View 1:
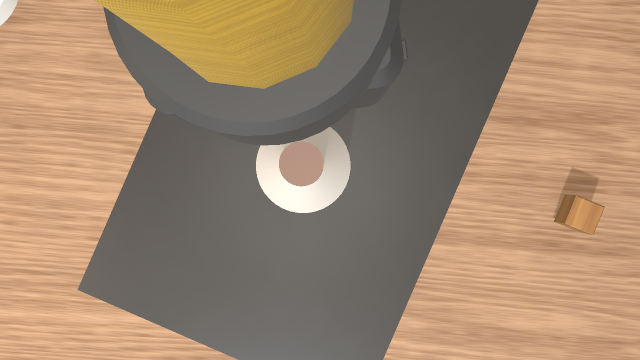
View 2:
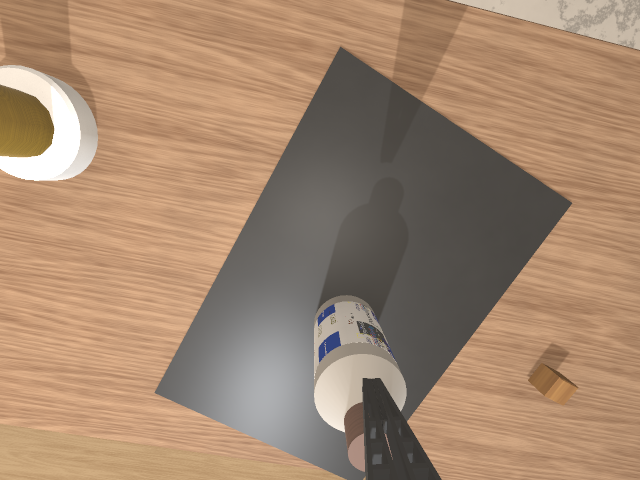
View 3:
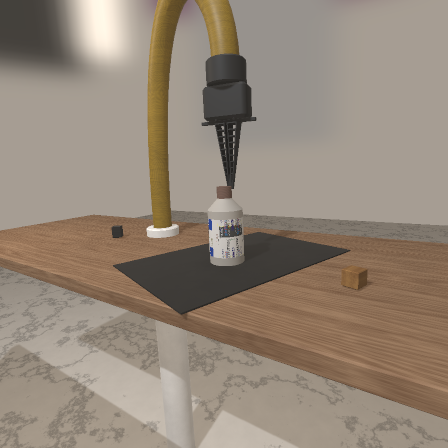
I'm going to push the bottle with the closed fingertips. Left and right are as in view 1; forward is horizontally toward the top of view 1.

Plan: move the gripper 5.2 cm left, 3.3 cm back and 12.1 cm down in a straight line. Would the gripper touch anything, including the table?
Yes
